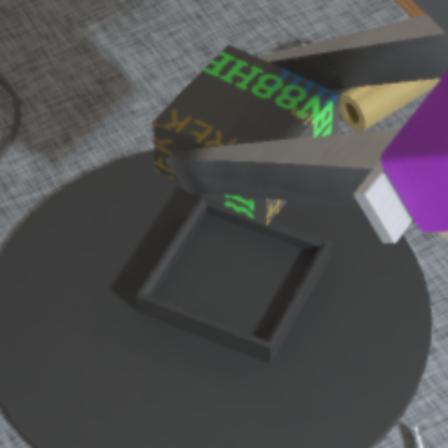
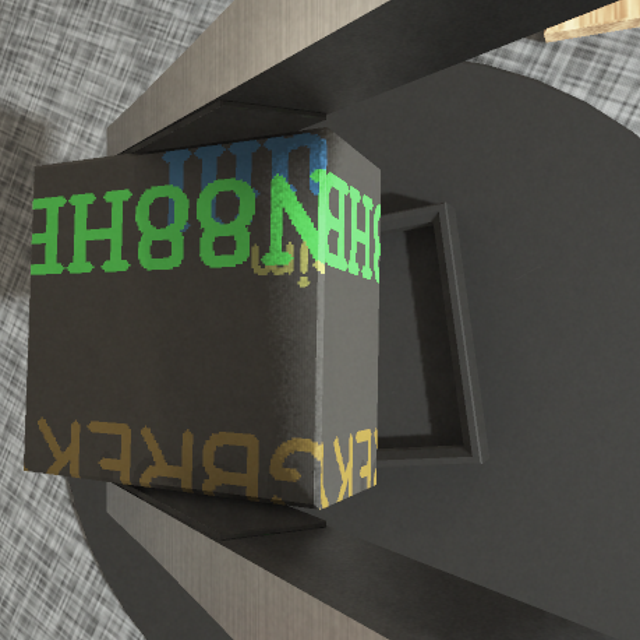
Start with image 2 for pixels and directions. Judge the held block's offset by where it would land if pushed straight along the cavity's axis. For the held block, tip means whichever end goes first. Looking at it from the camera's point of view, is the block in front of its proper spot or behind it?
front
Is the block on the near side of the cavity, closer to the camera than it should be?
Yes
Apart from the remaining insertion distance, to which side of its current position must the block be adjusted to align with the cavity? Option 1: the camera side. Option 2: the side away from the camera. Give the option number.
2
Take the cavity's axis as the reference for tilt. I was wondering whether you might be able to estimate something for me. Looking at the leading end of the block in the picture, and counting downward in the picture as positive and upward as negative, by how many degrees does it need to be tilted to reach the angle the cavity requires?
-2°
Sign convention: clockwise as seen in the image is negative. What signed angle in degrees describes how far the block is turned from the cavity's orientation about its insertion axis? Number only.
-8
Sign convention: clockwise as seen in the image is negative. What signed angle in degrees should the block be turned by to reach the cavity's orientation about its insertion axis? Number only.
8
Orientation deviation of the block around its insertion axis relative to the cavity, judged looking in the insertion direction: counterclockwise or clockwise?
clockwise
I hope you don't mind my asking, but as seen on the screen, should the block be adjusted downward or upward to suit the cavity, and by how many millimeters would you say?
Downward, 4.7 mm
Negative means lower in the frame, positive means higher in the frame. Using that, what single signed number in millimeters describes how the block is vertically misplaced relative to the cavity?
+4.7 mm
